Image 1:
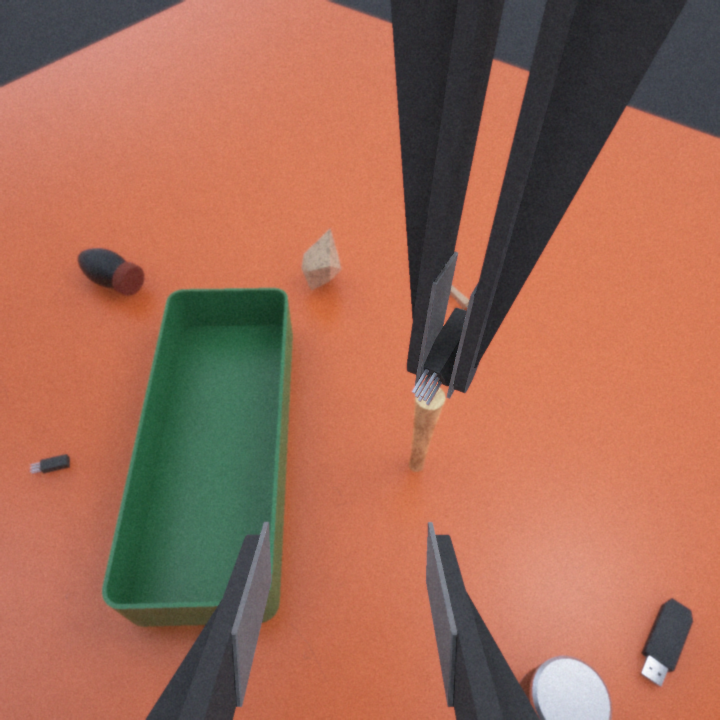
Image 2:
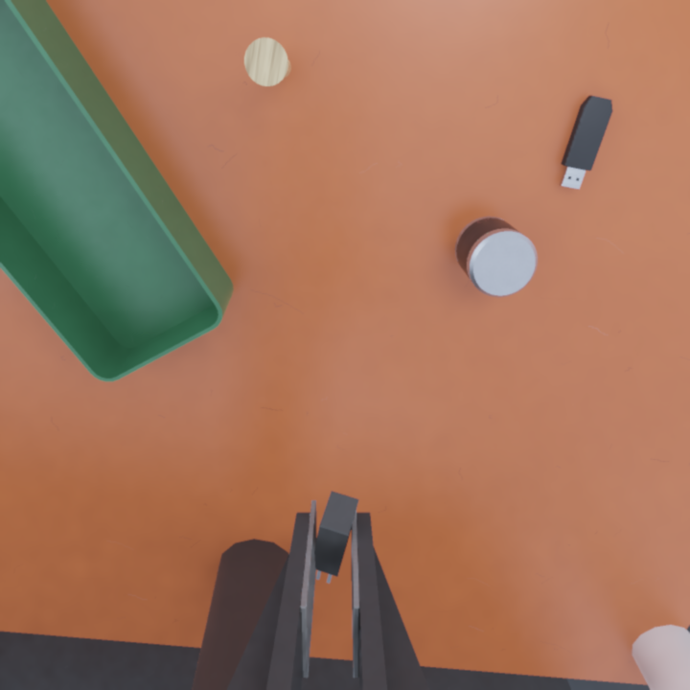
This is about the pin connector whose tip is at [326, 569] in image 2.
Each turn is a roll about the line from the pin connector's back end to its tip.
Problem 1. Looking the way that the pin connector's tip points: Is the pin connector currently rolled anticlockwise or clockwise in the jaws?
clockwise
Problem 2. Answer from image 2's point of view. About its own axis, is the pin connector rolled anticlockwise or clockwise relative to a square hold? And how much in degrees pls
15° clockwise
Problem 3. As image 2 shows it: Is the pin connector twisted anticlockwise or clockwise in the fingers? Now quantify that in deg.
15° clockwise
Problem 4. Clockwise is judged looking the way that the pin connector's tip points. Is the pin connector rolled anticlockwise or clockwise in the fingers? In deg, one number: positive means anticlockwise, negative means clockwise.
-15
